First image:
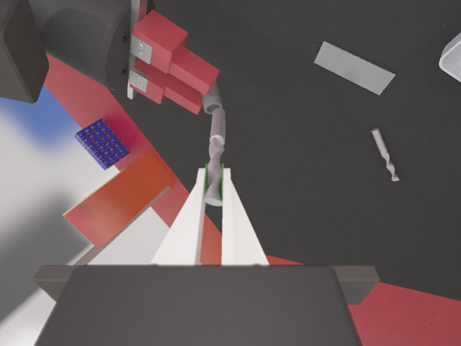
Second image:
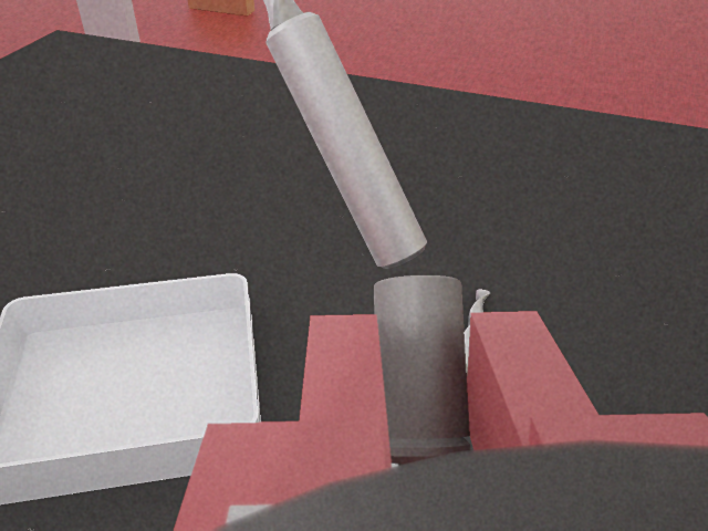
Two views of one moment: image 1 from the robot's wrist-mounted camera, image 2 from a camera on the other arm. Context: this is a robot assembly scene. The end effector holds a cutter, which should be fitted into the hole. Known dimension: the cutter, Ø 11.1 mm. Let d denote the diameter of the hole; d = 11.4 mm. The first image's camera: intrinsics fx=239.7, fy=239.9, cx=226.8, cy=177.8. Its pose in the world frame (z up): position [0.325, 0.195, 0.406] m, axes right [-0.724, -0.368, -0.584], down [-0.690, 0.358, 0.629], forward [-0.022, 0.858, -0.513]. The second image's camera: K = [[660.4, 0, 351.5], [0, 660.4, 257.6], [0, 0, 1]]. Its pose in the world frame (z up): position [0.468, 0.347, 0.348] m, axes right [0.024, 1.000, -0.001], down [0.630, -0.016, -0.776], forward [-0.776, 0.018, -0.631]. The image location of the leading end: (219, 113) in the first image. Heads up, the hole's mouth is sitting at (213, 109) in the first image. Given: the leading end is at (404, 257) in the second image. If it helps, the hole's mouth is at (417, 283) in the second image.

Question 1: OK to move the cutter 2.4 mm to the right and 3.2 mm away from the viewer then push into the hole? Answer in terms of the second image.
No. That move goes the wrong way. Tilt the cutter's tail end 23 degrees to the right and 26 degrees away from the viewer, pivoting on its leading end. Shift the cutter 2.4 mm to the right and 3.2 mm toward the viewer. Then push it straight in.
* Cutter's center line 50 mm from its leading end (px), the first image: (217, 142)
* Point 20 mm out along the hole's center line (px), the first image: (217, 128)
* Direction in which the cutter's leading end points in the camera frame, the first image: [0.00, -0.64, 0.77]
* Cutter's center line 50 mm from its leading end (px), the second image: (289, 22)
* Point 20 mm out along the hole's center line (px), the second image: (413, 184)
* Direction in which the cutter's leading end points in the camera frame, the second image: [0.44, 0.88, 0.18]
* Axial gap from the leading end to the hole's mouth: 5.8 mm
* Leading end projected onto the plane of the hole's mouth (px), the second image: (405, 286)
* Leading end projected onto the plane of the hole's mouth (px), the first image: (217, 107)
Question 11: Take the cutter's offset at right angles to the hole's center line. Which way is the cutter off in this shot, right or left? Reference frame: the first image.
It's off to the right.
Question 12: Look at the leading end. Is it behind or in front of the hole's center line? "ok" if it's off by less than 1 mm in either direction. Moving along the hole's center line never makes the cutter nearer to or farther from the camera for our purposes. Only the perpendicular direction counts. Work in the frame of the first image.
ok
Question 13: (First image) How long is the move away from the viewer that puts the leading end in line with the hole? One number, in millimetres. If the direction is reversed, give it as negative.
0.3
